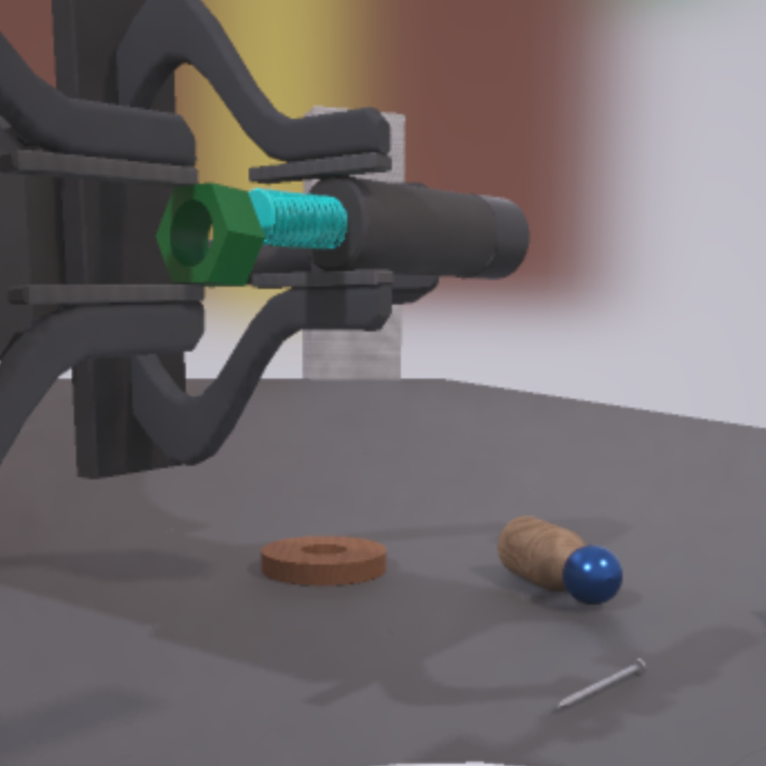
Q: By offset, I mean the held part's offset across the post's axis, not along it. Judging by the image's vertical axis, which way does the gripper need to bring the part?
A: Up

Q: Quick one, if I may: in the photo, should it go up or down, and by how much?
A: Up, 3.6 mm

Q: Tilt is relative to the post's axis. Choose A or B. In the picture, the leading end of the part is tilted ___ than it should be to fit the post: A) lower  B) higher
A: A

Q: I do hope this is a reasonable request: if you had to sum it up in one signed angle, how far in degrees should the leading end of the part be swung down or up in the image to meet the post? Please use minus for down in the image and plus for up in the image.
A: +5°

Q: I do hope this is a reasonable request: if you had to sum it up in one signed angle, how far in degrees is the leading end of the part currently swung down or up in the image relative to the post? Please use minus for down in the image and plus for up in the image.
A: -5°
